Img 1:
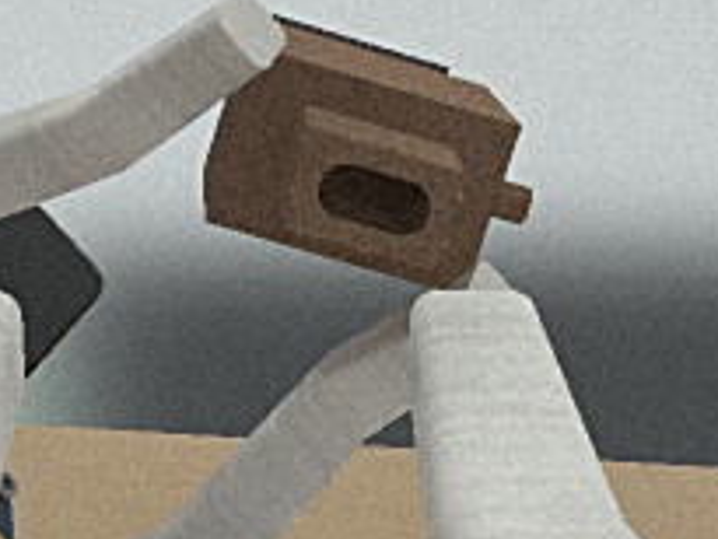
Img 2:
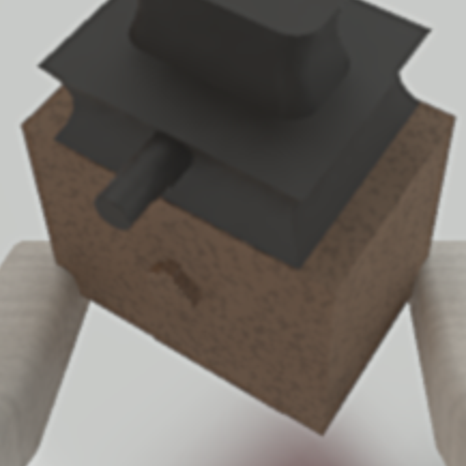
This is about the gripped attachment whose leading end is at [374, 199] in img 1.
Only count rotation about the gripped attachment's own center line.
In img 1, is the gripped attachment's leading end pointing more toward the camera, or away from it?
toward
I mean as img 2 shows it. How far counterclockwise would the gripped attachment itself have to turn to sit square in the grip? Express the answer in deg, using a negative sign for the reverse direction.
31
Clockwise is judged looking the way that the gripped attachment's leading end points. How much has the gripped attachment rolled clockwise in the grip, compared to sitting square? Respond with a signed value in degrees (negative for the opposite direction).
31
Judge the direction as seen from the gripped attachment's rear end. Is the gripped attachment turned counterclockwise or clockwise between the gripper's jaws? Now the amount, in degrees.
clockwise, 31°
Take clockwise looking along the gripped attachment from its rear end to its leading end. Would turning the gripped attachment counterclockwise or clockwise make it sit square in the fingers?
counterclockwise
